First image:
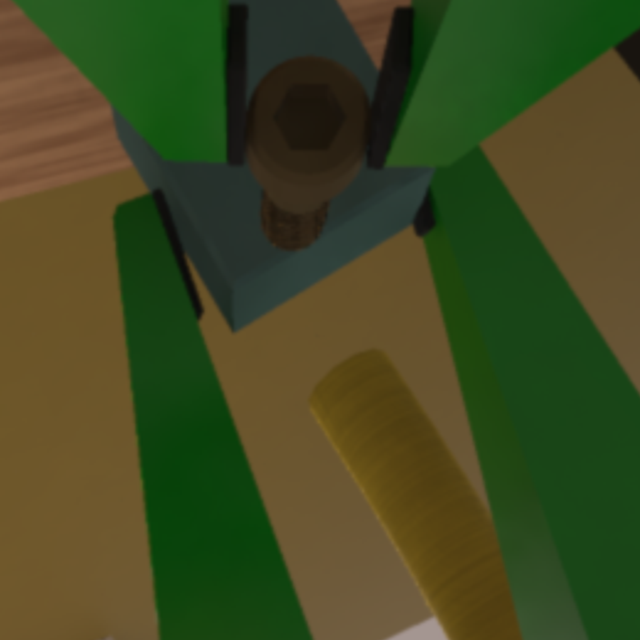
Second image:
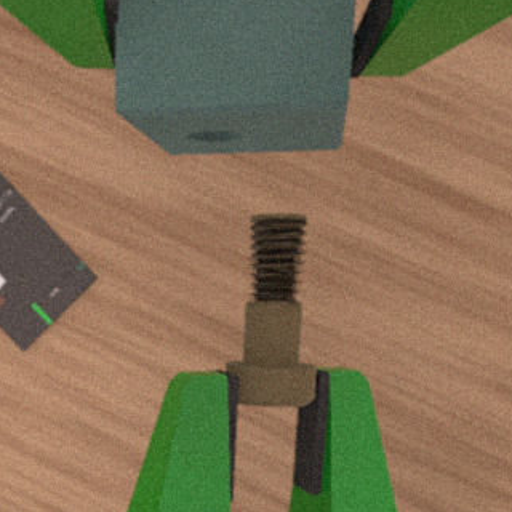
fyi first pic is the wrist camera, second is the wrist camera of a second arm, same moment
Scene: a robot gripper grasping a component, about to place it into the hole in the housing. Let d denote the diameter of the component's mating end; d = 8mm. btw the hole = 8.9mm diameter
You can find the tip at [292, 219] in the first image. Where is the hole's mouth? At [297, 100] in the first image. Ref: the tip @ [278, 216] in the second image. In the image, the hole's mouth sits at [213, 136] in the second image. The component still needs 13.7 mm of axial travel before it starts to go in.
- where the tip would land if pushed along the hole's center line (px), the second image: [285, 108]
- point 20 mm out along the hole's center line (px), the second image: [208, 264]
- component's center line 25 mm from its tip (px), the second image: [268, 399]
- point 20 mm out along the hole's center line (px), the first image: [307, 5]
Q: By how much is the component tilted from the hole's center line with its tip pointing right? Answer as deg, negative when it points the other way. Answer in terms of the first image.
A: -1
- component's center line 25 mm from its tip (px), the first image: [309, 118]
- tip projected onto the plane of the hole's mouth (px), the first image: [286, 263]
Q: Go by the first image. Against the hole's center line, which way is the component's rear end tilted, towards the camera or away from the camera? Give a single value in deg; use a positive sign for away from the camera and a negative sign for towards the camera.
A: -2
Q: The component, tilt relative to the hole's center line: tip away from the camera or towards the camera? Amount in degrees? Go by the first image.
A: away, 2 deg
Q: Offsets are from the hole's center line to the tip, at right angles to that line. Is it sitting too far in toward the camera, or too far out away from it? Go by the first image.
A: Too far in toward the camera
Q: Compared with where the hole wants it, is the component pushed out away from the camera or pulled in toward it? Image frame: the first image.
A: Pulled in
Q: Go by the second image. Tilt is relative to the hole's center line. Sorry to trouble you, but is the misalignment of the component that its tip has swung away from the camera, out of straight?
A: Yes
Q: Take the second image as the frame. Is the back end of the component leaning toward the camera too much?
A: Yes
